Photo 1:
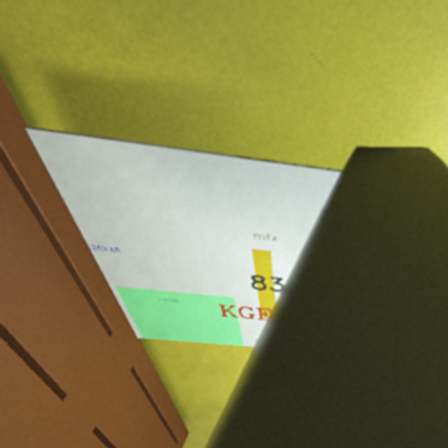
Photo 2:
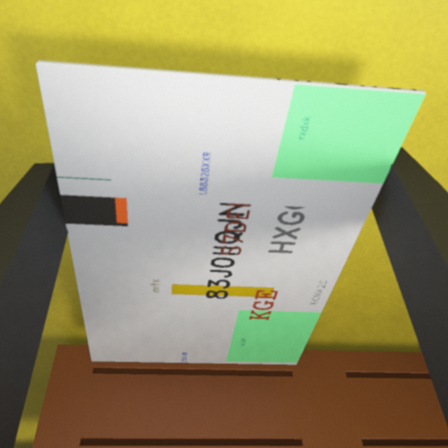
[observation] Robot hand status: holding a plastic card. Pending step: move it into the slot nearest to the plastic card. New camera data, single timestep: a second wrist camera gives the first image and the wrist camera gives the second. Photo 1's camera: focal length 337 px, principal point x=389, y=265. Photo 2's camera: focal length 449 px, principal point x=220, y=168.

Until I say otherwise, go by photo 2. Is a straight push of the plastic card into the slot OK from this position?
Yes. It's lined up and straight, so slide it straight in.
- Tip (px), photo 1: x=96, y=257
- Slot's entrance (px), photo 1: x=62, y=254
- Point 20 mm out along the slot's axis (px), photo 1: x=166, y=264
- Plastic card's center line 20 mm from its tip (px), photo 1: x=196, y=267
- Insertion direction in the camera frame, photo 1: [-0.99, -0.10, -0.12]
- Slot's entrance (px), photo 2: x=194, y=371
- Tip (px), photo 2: x=196, y=361
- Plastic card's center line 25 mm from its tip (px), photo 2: x=203, y=311
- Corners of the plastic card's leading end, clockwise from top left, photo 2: x=97, y=358, x=290, y=361, x=291, y=364, x=97, y=361
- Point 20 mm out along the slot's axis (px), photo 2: x=200, y=335
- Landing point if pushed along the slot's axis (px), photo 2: x=194, y=372
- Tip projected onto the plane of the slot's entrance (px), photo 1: x=62, y=254
